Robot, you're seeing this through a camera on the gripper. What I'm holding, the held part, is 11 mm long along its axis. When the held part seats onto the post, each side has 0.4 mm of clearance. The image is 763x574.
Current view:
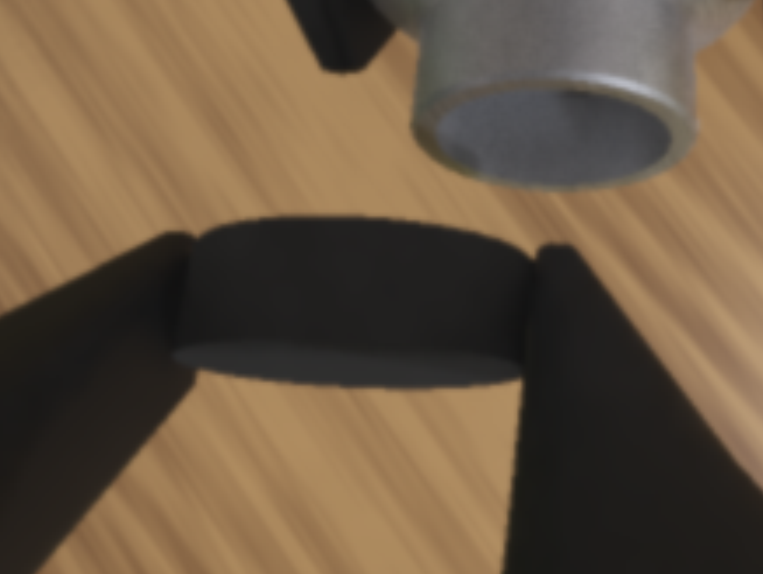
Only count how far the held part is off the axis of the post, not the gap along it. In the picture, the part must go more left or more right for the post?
More right
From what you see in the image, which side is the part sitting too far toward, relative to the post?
The left
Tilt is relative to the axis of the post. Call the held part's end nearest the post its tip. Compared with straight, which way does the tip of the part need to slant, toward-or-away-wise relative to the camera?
Away from the camera
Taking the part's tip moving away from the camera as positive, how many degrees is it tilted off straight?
-6°
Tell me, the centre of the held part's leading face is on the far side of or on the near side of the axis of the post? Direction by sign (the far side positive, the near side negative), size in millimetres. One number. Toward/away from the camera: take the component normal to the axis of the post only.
+5.5
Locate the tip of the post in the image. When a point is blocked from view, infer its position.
(553, 140)
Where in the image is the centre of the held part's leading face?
(367, 256)
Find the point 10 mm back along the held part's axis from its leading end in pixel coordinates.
(355, 356)
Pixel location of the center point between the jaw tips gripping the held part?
(367, 313)
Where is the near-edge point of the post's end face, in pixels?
(568, 79)
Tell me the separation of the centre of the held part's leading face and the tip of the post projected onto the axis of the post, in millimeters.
12.0
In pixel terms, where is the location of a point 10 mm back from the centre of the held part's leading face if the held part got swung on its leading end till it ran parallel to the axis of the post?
(355, 354)
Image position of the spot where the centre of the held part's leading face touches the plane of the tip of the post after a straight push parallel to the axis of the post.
(381, 150)
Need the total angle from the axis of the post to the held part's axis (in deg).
6
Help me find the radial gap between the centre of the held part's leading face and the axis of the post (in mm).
19.8
